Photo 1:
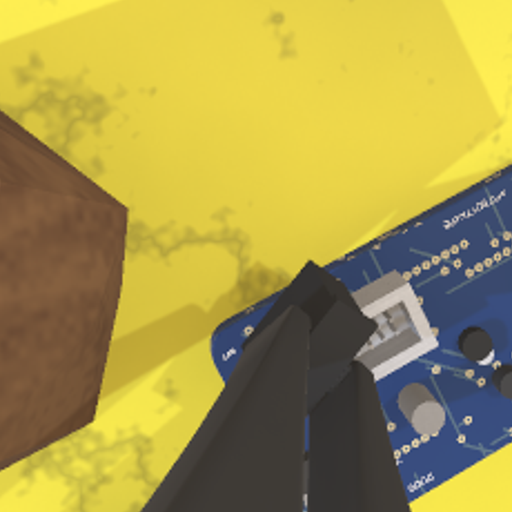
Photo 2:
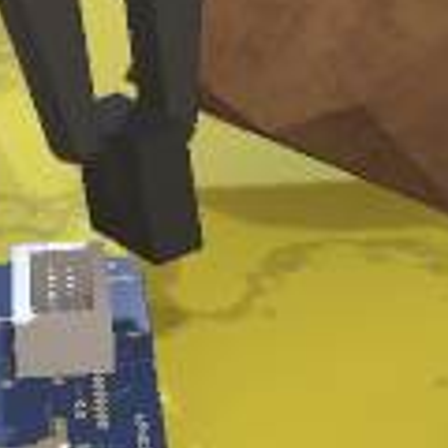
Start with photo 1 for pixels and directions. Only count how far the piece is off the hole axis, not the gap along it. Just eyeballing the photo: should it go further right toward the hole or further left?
It should go further right.
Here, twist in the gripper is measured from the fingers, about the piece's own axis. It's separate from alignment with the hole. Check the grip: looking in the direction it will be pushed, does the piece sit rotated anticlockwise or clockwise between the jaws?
It sits rotated anticlockwise between the jaws.
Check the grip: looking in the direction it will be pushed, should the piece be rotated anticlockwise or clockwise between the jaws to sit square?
It should be rotated clockwise between the jaws.
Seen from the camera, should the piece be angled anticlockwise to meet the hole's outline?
No
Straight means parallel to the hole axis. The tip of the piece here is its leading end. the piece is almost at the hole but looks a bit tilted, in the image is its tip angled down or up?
its tip is angled up.
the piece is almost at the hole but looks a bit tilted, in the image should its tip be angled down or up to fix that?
its tip should be angled down.
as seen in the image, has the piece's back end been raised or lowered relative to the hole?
it's been lowered.
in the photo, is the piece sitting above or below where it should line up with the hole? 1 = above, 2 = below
1
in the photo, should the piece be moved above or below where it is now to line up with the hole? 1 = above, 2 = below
2
